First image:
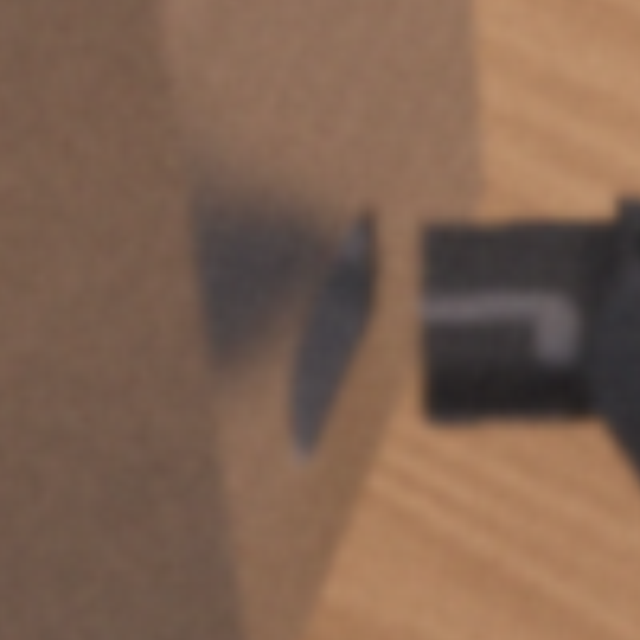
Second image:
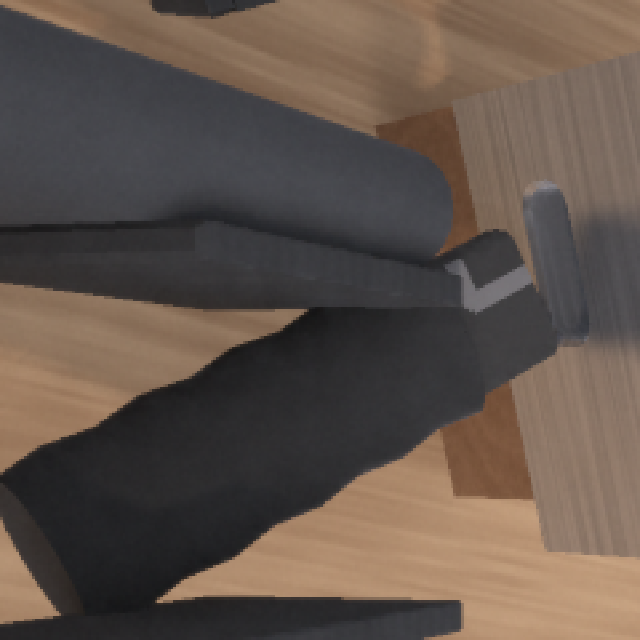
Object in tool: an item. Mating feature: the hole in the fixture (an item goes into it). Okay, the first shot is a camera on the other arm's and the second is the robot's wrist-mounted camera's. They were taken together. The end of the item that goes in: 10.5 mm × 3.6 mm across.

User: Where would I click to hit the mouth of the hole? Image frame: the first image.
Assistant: (336, 330)
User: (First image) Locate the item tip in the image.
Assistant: (419, 323)
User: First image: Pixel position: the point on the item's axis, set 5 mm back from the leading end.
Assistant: (543, 319)
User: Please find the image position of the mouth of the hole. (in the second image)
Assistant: (555, 264)
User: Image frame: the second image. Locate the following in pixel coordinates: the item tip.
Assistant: (524, 291)
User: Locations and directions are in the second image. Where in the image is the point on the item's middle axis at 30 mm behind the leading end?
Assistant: (177, 482)
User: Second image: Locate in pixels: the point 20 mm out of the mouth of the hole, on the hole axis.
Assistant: (320, 313)
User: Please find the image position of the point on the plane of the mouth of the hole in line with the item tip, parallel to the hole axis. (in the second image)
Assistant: (557, 283)
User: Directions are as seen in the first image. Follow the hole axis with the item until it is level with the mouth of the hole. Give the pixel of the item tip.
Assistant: (346, 314)
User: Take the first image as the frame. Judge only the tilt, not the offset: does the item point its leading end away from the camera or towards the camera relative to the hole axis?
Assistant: Towards
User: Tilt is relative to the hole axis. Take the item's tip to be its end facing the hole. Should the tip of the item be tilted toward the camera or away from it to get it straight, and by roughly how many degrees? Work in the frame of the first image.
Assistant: Away from the camera, 12°
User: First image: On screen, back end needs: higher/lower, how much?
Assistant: Lower, 8°
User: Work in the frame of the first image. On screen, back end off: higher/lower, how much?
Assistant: Higher, 8°
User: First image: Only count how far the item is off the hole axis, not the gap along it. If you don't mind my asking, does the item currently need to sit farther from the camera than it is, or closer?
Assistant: closer
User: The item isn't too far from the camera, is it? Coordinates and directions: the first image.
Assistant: Yes, it is.
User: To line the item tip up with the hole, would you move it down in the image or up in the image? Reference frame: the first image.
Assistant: Down
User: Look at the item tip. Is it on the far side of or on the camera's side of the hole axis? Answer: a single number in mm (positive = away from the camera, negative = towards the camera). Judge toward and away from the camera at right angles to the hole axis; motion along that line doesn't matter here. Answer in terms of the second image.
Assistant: 0
